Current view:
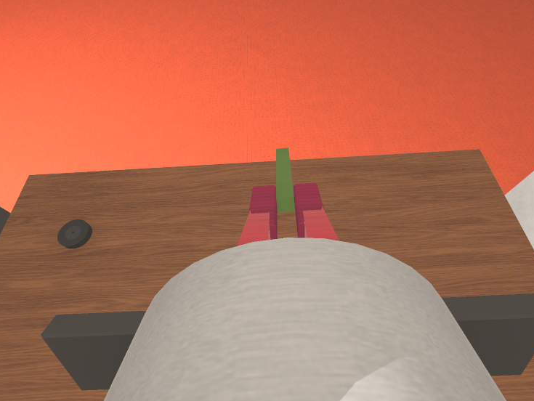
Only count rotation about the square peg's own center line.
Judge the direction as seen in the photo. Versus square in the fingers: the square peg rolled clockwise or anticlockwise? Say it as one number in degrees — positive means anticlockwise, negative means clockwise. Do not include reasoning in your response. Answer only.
+3
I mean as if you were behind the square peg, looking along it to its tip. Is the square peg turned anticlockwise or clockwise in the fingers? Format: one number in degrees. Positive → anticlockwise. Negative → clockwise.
+3
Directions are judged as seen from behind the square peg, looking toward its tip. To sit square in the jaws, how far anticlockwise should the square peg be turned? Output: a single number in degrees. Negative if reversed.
-3
